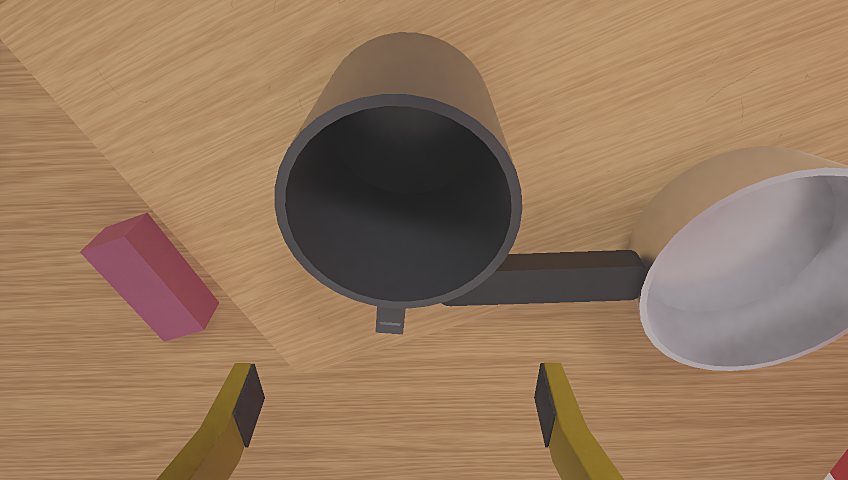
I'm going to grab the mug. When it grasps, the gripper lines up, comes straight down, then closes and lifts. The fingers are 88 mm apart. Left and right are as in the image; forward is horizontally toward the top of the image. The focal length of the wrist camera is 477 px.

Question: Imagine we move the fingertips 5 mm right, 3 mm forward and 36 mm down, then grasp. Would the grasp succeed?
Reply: No.

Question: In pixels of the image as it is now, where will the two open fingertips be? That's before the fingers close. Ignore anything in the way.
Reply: (300, 299) and (533, 298)

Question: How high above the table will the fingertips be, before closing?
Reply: 86 mm

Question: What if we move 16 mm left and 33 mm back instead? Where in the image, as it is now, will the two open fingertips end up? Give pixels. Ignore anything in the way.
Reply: (231, 441) and (478, 441)

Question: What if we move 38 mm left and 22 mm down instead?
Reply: (170, 331) and (416, 330)

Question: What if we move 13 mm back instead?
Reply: (268, 407) and (531, 407)

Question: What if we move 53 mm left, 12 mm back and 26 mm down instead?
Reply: (147, 345) and (379, 345)

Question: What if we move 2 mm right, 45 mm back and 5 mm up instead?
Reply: (286, 472) and (529, 472)

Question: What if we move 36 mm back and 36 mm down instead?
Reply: (300, 369) and (509, 368)

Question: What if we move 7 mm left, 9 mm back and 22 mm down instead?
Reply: (263, 348) and (503, 348)

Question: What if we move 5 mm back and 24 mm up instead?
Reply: (239, 460) and (550, 459)
